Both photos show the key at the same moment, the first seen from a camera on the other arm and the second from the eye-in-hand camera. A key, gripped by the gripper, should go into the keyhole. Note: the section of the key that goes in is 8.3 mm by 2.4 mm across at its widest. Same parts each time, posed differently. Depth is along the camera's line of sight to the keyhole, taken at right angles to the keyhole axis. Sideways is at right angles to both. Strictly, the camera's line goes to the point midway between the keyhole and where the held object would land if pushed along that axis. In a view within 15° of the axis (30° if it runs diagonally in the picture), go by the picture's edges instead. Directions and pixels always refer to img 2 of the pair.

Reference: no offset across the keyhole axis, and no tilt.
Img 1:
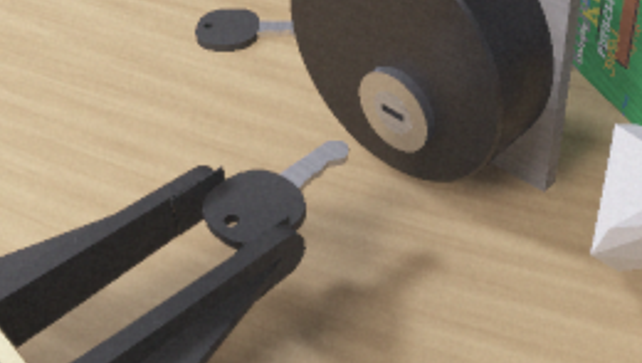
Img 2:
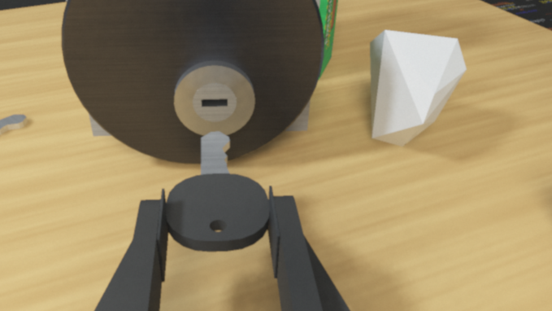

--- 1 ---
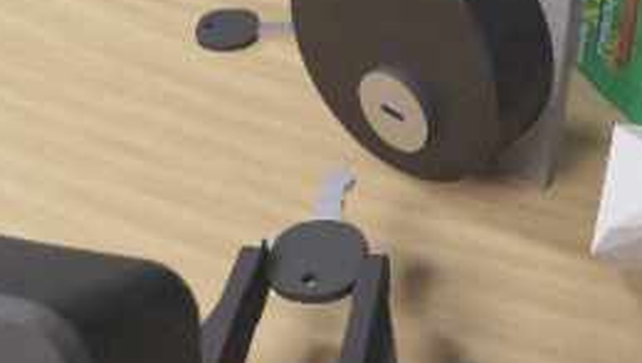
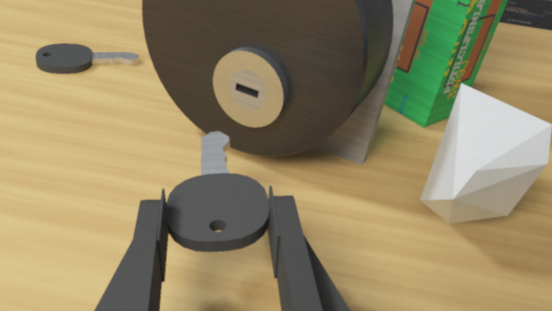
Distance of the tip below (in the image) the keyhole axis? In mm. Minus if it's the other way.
5.1
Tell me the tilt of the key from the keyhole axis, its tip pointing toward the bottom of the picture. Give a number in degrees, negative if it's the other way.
-25
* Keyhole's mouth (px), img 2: (247, 90)
